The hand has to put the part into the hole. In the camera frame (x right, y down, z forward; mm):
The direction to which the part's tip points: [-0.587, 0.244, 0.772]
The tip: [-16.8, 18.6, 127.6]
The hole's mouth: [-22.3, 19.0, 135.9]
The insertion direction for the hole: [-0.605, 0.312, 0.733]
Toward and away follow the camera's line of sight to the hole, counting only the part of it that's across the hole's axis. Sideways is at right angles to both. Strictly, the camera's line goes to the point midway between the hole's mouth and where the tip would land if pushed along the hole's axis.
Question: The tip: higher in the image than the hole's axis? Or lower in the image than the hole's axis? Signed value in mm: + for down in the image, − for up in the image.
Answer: 2.3
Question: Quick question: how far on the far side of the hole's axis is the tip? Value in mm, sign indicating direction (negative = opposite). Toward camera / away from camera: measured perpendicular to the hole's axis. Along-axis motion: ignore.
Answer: -1.7
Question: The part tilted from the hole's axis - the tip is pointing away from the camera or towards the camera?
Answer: Away
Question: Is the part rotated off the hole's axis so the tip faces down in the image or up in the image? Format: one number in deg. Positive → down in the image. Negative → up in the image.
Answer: -3
